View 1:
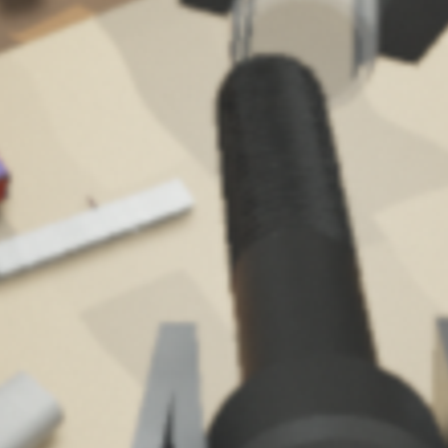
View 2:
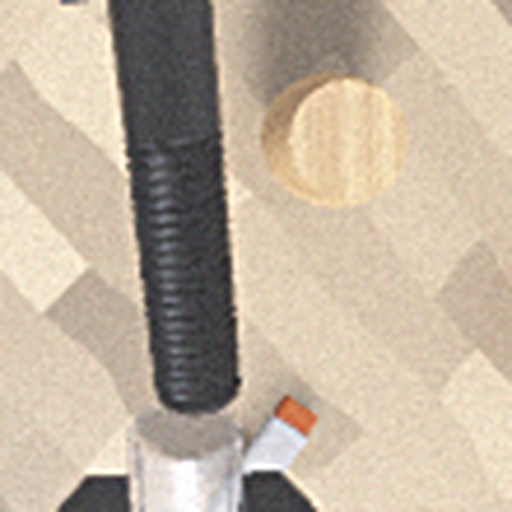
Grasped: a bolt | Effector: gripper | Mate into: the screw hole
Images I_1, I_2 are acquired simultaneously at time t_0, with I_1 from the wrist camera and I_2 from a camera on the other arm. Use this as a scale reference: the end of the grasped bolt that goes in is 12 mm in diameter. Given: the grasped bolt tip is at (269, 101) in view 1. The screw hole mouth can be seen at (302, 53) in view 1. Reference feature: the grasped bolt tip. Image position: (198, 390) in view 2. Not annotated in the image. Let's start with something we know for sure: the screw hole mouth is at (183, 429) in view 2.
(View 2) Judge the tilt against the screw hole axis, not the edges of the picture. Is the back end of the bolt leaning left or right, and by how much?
Left, 4°
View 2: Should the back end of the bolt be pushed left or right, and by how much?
Right, 4°
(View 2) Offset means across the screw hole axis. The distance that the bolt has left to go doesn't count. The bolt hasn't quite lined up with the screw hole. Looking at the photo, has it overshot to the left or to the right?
It has overshot to the right.
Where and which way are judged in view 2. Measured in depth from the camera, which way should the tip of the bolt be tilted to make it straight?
Toward the camera
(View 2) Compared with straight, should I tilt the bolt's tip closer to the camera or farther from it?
Closer to the camera.
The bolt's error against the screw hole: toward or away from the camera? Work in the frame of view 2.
Away
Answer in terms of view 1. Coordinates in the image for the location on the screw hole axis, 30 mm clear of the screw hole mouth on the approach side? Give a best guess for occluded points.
(295, 204)
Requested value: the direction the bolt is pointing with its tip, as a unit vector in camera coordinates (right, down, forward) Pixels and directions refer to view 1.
[0.04, -0.44, 0.90]
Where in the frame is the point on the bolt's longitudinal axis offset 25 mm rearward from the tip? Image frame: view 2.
(182, 230)
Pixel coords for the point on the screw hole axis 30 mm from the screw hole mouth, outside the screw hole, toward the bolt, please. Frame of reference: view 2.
(179, 222)
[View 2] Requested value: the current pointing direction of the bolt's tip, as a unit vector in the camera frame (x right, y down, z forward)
[0.08, 0.72, 0.68]
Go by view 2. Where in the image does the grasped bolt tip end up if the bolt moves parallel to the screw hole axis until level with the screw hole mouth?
(198, 410)
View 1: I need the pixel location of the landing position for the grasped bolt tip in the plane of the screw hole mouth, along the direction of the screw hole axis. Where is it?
(270, 87)
